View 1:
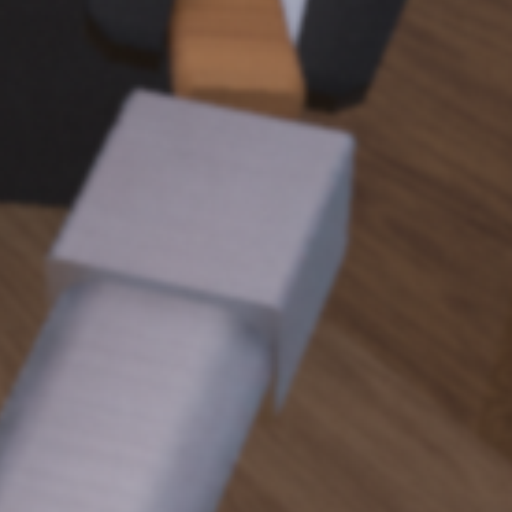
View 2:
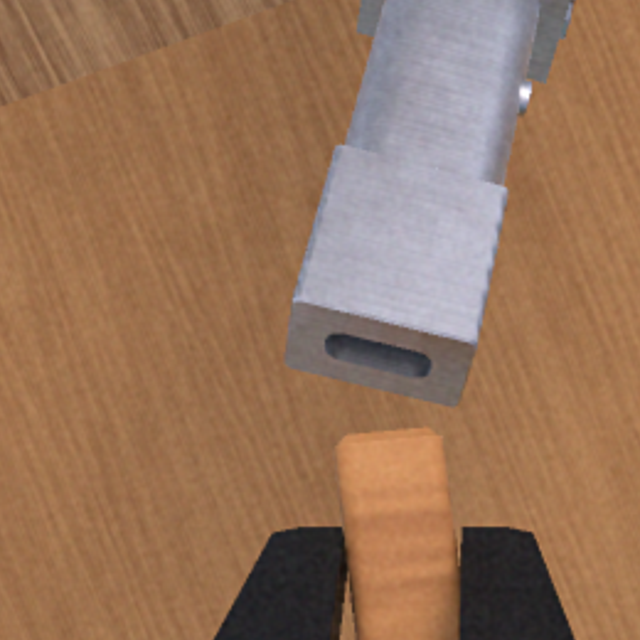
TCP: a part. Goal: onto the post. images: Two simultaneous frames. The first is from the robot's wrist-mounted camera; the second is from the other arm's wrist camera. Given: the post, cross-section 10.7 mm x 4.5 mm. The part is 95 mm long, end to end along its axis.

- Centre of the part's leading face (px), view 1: (239, 172)
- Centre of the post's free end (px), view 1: (240, 102)
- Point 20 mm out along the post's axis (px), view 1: (258, 199)
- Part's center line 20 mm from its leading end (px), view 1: (163, 338)
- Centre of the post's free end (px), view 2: (386, 433)
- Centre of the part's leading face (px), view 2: (378, 356)
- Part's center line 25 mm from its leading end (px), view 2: (422, 172)
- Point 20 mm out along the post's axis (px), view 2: (362, 240)
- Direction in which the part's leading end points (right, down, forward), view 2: [-0.13, 0.85, -0.51]
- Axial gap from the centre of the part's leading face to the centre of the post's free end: 8.6 mm
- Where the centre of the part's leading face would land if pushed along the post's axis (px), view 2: (388, 439)
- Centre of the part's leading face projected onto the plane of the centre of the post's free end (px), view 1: (232, 131)

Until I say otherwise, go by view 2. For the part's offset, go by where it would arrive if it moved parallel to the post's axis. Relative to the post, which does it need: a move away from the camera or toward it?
toward

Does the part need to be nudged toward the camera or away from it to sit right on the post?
Toward it

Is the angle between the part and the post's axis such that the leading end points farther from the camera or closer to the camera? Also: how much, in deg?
21° closer

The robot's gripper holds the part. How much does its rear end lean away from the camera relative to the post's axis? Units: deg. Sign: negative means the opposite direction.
21

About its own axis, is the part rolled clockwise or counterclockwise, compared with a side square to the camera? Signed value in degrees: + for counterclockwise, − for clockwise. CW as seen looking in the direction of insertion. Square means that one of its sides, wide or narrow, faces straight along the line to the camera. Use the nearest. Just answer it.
-1

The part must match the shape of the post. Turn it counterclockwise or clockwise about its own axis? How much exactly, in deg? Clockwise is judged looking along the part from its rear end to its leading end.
2° clockwise
